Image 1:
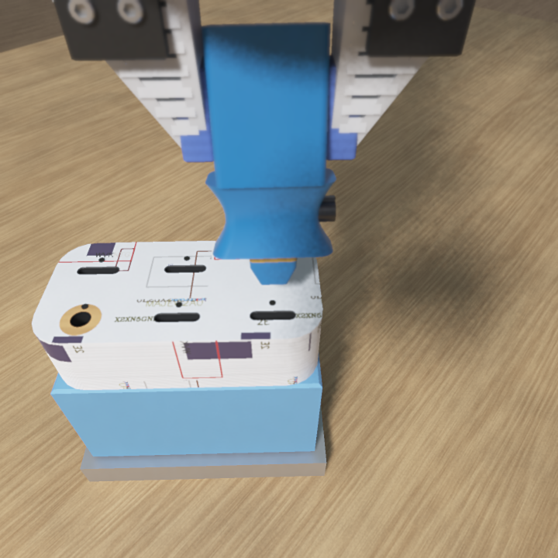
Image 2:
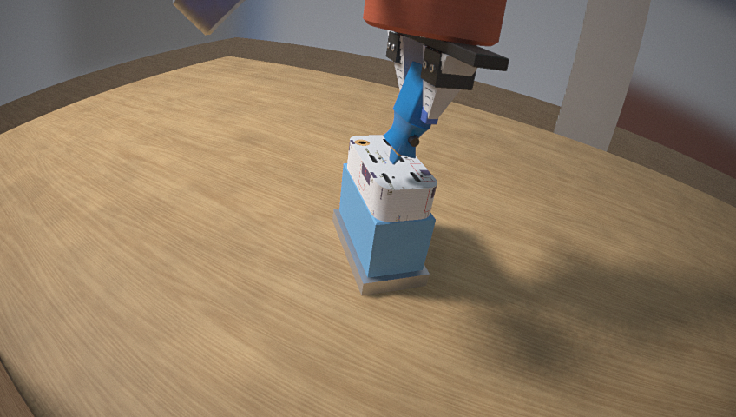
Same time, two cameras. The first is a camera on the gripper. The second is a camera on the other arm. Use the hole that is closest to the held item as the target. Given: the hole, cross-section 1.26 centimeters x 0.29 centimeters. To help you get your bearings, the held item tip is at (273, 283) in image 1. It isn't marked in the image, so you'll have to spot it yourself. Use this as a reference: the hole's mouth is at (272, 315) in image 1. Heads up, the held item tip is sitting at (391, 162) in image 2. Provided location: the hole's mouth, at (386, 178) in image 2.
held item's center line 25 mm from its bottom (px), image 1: (271, 194)
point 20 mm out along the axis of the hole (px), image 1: (271, 264)
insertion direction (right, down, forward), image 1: [0.00, 0.70, 0.71]
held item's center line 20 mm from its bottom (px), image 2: (404, 132)
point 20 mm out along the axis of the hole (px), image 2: (391, 149)
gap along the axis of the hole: 11.3 mm
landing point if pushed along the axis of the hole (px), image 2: (389, 178)
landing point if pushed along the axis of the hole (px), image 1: (274, 310)
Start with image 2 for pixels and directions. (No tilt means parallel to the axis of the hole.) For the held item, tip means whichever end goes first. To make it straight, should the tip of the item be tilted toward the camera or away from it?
The tip should be tilted 6.9° away from the camera.
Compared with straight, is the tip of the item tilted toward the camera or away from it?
The tip is tilted 6.9° toward the camera.
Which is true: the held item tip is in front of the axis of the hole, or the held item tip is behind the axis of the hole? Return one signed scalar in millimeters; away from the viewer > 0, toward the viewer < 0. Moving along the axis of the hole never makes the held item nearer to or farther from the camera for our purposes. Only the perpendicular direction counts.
+0.2
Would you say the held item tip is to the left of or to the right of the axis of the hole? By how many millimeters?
1.7 mm right
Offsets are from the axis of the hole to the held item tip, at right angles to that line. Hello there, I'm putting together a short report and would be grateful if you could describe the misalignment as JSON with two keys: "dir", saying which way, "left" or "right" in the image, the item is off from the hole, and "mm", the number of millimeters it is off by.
{"dir": "right", "mm": 1.7}
